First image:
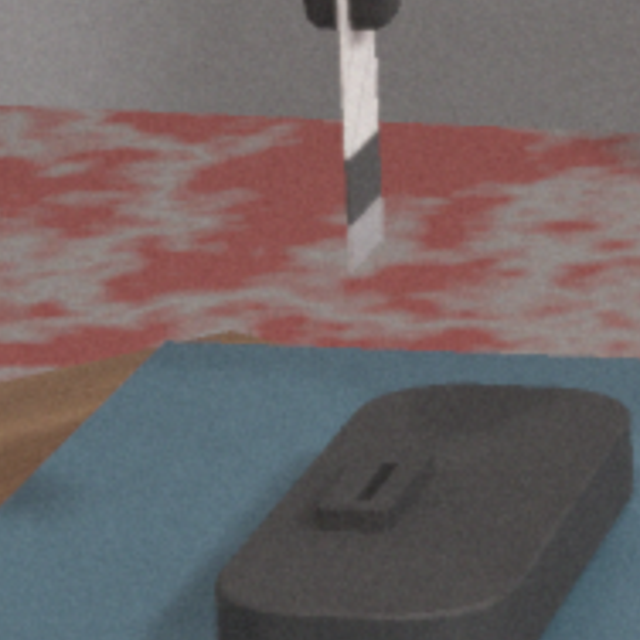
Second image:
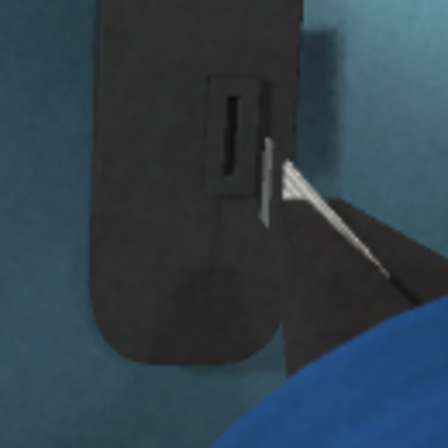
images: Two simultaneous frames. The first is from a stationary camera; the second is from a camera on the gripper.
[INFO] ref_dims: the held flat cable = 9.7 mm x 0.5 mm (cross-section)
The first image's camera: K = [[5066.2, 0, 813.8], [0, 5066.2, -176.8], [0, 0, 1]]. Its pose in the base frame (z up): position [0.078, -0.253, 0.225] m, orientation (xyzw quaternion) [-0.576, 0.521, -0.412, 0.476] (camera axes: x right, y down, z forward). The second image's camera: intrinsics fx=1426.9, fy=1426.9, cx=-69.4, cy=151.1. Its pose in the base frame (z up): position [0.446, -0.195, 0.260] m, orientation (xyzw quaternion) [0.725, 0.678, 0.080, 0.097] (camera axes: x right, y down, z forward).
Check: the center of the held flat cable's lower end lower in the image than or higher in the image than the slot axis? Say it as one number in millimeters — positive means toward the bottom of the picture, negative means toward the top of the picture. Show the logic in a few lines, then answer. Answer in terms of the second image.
Tip at (264, 178), slot at (231, 136)
Gap along the axis ≈ 20.6 mm
Pushed straight in, it lands at (231, 136)
Its miss has a component of 0.0 px toward the bottom of the picture
Scale that way ≈ 7.41 px/mm
Offset = 0.0 / 7.41 = 0.0 mm
Answer: 0.0

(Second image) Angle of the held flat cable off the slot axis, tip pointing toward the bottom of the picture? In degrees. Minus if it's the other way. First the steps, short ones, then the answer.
Tip at (264, 178)
10 mm back along its center line: (283, 202)
If it were straight, that would be at (283, 202)
The difference has a component of 0.0 px toward the bottom of the picture
At about 8.71 px/mm, that's 0.0 / 8.71 = 0.0 mm
Its rear end leans asin(0.0 / 10) = 0° that way
Answer: 0

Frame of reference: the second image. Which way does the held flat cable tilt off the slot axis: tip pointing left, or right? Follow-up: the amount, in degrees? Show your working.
Tip at (264, 178)
10 mm back along its center line: (283, 202)
If it were straight, that would be at (283, 202)
The difference has a component of 0.0 px right
At about 9.09 px/mm, that's 0.0 / 9.09 = 0.0 mm
Its rear end leans asin(0.0 / 10) = 0° that way
Answer: 0 degrees

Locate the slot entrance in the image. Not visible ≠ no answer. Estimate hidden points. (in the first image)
(375, 479)

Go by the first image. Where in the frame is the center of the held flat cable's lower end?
(366, 254)

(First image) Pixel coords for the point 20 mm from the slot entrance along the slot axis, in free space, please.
(366, 260)

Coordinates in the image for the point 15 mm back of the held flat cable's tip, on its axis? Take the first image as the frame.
(359, 87)

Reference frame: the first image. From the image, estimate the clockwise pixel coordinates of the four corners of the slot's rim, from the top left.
(384, 458), (399, 459), (367, 499), (352, 499)

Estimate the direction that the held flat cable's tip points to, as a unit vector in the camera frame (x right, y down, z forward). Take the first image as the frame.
[0.02, 0.98, 0.21]

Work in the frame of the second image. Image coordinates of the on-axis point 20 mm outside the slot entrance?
(263, 177)

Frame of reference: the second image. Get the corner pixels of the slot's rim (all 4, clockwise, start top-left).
(228, 97), (239, 97), (235, 175), (224, 175)

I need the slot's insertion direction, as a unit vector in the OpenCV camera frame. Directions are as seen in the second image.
[0.02, -0.25, 0.97]

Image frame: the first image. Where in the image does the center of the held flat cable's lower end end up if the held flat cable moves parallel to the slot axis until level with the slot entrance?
(375, 479)
